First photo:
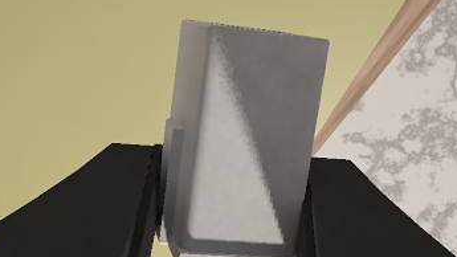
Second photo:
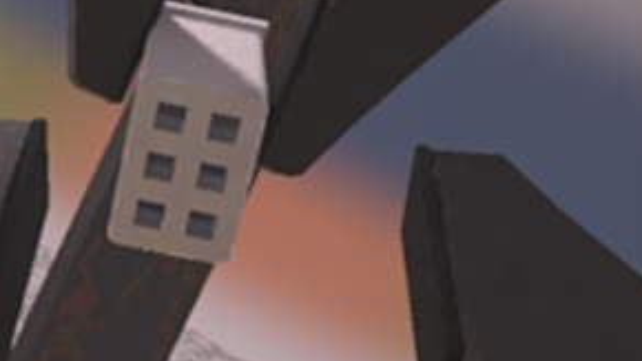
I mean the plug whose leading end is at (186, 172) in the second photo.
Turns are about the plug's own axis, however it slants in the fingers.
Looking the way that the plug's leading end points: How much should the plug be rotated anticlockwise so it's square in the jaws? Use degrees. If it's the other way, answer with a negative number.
+14
